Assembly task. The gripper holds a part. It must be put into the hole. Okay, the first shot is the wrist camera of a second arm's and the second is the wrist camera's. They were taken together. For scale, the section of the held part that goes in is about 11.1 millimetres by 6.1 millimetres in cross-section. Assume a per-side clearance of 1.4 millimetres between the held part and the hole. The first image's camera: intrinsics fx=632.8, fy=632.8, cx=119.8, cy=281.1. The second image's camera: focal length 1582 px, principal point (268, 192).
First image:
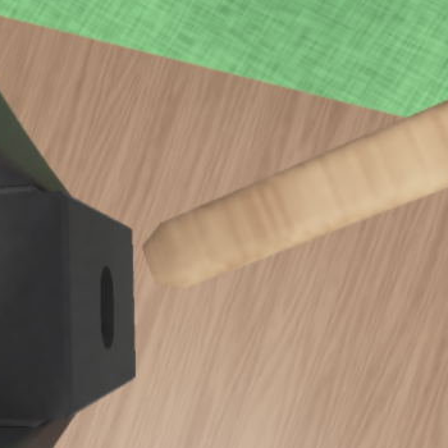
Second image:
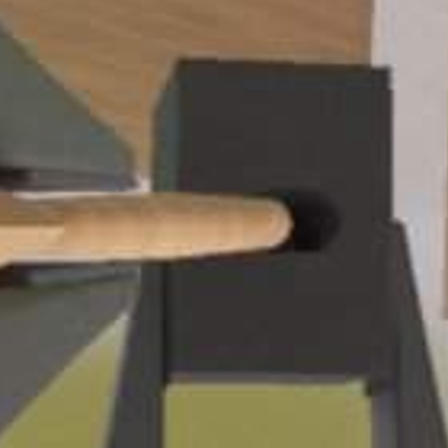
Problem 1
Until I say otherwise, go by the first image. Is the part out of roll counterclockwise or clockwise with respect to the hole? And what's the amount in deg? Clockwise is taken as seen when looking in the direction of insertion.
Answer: counterclockwise, 1°

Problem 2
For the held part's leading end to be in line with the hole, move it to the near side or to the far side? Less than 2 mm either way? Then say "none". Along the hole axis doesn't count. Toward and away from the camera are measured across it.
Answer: none

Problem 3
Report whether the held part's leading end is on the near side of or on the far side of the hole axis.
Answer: near side

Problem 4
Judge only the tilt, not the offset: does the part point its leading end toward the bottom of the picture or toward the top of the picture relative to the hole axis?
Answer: down

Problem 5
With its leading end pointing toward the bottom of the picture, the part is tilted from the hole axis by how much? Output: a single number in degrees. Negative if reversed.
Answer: 19

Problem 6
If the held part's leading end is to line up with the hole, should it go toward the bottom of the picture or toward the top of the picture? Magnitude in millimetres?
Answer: down, 6.8 mm

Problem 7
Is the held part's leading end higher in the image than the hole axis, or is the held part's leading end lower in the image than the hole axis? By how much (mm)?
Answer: higher, 6.8 mm

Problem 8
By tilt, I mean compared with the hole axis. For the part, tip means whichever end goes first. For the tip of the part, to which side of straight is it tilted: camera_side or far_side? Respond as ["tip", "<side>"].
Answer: ["tip", "far_side"]

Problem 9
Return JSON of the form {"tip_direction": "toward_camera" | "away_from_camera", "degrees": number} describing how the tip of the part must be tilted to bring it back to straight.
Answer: {"tip_direction": "toward_camera", "degrees": 8}
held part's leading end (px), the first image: (151, 264)
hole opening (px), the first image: (107, 307)
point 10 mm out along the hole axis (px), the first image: (167, 306)
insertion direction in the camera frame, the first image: [-0.97, 0.03, 0.22]
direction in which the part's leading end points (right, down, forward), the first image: [-0.87, 0.35, 0.34]
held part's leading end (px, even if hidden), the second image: (252, 223)
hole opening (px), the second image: (292, 220)
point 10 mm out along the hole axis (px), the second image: (305, 209)
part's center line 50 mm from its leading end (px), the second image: (167, 224)
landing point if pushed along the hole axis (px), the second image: (243, 231)
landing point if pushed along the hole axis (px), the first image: (103, 265)
